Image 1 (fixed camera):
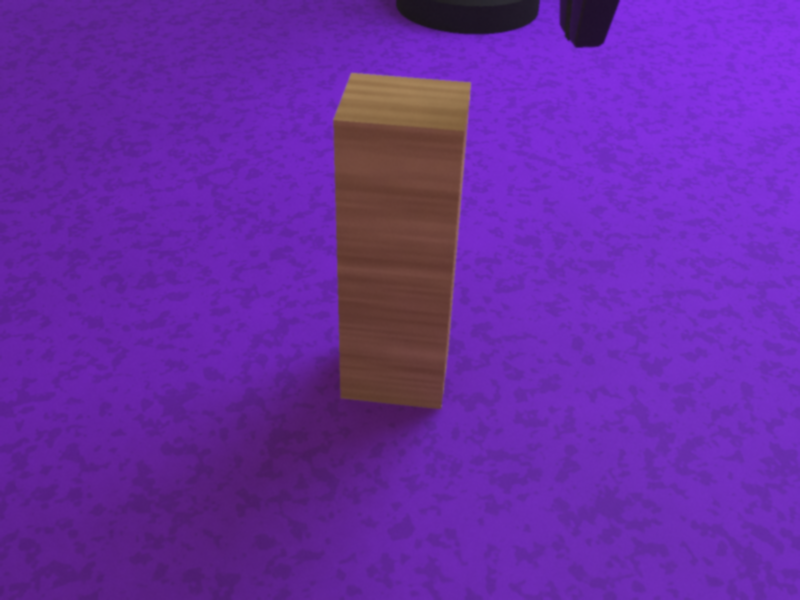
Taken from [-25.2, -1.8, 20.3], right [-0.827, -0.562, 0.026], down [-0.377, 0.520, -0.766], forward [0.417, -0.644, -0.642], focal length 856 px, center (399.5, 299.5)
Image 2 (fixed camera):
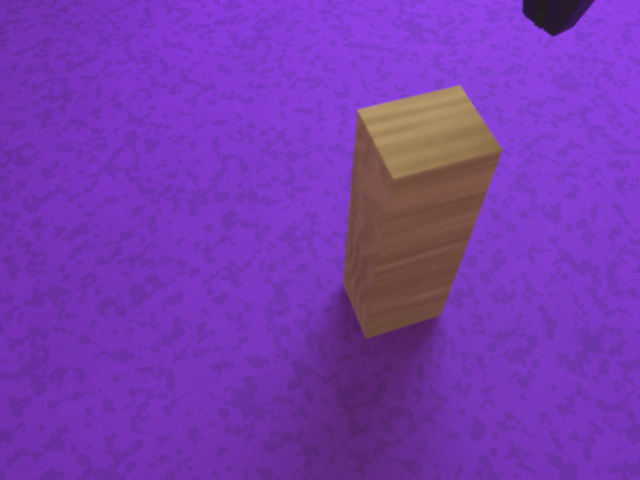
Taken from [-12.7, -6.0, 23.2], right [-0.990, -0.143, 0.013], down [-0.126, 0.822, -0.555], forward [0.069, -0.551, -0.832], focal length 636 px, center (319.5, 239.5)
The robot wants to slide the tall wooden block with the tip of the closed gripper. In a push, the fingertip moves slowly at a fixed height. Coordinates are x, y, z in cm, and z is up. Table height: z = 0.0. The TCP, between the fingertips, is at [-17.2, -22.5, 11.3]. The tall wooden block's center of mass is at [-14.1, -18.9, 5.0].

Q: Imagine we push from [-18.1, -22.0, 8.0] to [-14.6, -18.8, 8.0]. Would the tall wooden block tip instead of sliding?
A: Yes.
